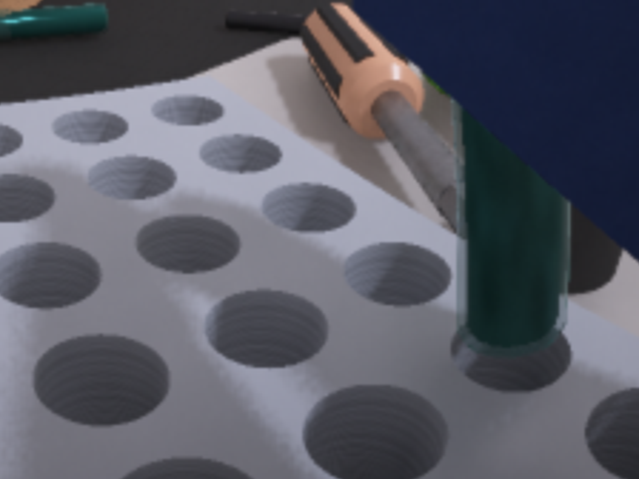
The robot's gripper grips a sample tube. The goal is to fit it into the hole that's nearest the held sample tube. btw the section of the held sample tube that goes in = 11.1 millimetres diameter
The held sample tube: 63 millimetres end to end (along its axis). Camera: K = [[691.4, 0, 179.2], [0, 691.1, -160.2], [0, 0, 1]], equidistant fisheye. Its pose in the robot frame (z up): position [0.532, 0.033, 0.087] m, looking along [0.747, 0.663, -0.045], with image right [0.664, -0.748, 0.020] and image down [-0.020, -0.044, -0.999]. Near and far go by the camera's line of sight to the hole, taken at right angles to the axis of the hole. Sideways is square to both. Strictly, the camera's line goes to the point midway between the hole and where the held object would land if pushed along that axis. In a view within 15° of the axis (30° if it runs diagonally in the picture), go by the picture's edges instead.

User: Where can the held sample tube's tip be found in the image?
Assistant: (511, 332)

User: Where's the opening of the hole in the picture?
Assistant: (511, 349)

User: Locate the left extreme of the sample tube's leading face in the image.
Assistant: (464, 331)

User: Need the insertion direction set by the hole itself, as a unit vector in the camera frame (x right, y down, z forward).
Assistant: [-0.02, 1.00, 0.04]

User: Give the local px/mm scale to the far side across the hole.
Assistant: 6.2

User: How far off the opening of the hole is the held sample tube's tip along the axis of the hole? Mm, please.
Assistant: 3 mm

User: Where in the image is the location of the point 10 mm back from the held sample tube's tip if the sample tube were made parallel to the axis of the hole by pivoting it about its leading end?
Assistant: (535, 255)

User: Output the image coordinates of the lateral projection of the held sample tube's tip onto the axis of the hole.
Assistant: (519, 327)

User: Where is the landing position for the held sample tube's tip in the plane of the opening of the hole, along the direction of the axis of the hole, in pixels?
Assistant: (504, 354)

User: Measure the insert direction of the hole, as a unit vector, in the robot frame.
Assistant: [0.00, 0.00, -1.00]

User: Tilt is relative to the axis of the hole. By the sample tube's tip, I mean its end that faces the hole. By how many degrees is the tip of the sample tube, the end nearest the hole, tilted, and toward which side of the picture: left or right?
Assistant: 13.5° to the right

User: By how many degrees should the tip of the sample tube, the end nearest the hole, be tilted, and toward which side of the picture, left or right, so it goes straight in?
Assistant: 13.5° to the left

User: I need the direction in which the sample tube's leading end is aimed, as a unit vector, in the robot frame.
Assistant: [-0.10, -0.25, -0.96]

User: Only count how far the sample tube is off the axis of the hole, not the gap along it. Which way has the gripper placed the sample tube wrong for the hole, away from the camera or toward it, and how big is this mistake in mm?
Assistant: Toward the camera, 1 mm.

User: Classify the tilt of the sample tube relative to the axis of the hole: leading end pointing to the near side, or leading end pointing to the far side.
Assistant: near side

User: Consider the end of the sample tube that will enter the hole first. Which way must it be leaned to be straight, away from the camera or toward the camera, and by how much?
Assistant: Away from the camera, 7.7°
